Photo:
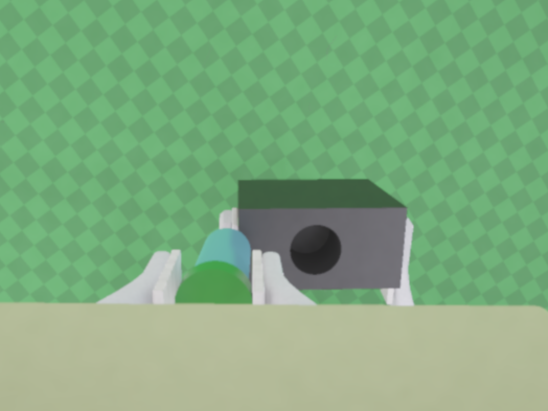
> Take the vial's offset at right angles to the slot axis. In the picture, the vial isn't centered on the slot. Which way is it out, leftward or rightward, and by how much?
Leftward, 27.1 mm
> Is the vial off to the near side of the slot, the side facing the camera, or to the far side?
near
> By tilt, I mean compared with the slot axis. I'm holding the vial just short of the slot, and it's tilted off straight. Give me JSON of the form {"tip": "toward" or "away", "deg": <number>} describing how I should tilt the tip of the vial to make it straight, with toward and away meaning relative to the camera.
{"tip": "toward", "deg": 3.4}
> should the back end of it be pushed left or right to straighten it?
right
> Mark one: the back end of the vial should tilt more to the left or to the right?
right
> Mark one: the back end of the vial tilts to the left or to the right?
left
